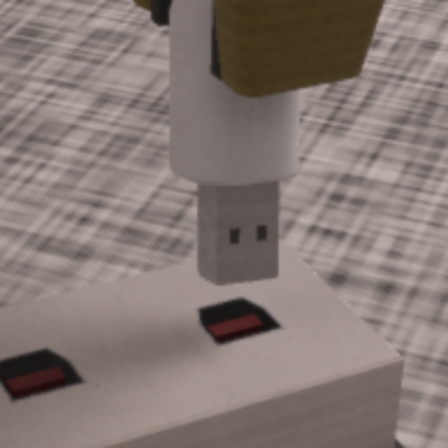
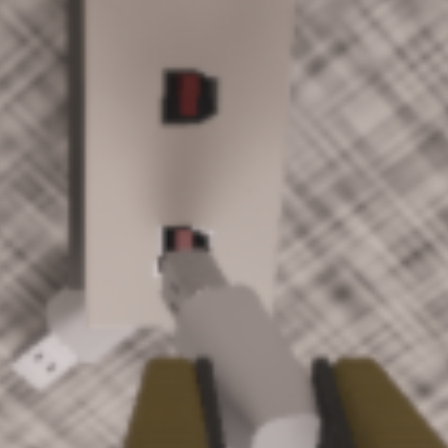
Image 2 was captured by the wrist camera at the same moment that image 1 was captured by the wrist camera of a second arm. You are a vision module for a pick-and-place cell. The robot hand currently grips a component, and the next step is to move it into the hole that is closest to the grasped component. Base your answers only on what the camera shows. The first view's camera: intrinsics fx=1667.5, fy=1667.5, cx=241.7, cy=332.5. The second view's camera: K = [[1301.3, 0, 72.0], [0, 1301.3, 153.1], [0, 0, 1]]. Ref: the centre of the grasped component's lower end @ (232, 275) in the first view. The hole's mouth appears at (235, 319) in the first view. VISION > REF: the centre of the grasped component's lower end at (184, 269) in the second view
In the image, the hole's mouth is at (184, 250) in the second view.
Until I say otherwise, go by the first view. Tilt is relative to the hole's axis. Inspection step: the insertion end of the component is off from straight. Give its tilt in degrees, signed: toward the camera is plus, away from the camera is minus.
17°
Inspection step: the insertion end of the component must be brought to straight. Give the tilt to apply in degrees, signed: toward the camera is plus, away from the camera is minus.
-17°
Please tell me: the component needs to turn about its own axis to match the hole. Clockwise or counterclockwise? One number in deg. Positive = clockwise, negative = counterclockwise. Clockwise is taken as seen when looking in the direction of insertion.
0
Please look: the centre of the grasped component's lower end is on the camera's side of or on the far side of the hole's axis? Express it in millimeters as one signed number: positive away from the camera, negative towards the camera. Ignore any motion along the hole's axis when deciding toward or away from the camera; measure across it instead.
-1
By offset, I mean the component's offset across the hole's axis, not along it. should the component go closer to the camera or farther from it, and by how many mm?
farther from the camera, 1 mm
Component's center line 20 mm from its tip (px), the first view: (234, 104)
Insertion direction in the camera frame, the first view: [-0.04, 0.82, 0.57]
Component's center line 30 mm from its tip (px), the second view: (265, 410)
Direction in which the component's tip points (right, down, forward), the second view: [-0.28, -0.54, 0.80]
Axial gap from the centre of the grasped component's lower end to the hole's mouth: 7 mm
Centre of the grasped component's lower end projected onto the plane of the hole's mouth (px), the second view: (181, 245)
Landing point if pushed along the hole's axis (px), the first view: (230, 323)
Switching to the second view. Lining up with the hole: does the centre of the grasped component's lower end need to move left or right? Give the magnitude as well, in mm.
0 mm
